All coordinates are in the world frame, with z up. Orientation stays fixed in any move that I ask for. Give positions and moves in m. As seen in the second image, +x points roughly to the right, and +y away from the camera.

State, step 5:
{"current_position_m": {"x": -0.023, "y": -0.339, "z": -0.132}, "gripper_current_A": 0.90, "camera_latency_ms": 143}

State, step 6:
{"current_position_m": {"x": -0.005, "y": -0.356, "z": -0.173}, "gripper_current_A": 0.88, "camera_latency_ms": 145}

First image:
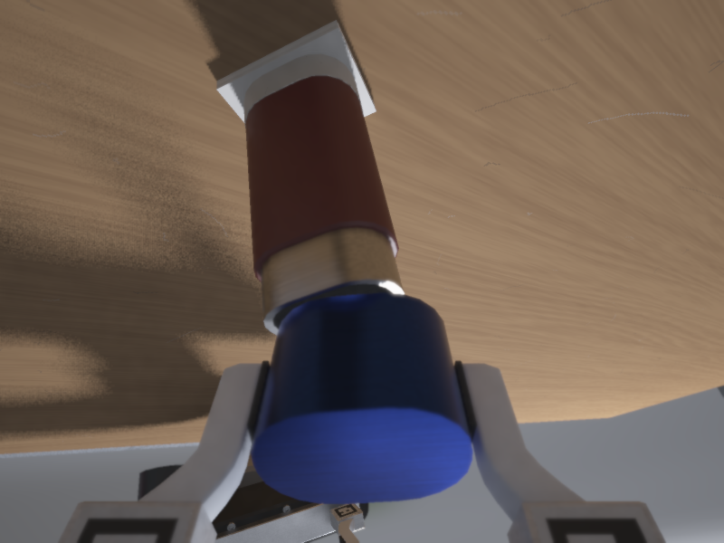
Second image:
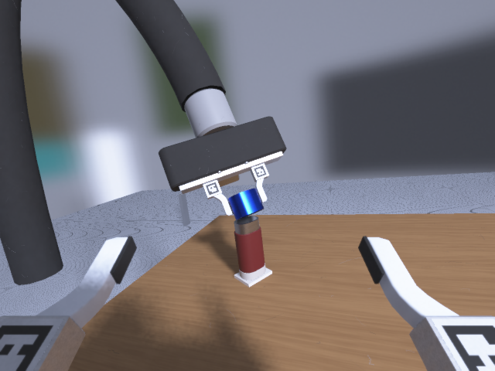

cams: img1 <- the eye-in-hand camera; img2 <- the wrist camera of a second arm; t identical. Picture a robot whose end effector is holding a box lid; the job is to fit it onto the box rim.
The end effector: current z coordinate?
-0.173 m

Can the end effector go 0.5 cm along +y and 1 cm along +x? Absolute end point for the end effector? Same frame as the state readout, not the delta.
{"x": 0.005, "y": -0.351, "z": -0.173}
